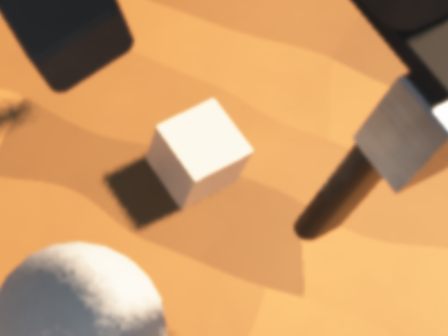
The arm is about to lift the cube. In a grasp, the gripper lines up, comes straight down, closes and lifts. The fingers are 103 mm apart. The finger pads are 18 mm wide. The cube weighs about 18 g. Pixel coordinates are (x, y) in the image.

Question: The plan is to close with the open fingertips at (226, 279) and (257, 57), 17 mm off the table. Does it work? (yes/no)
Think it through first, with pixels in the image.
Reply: Way in: clear.
The fingers overlap it by 11 mm from their tips.
They only catch its edge, so the first finger pushes it aside.
Answer: no
